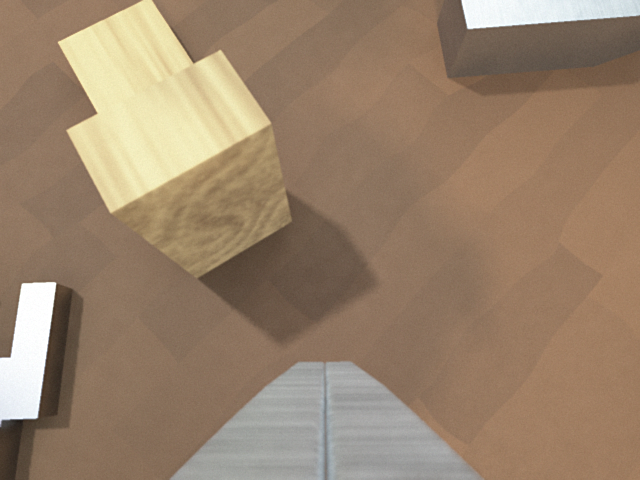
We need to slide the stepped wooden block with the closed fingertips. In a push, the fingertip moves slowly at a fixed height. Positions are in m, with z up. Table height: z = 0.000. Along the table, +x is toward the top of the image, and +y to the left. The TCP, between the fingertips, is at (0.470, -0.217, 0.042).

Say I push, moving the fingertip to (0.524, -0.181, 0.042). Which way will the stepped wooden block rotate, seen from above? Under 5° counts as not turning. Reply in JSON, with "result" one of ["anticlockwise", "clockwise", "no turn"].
{"result": "no turn"}

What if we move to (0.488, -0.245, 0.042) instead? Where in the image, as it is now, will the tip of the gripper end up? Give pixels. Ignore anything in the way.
(437, 302)

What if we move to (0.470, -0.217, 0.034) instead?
(325, 379)

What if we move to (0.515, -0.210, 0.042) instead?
(297, 196)

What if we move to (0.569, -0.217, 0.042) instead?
(323, 28)
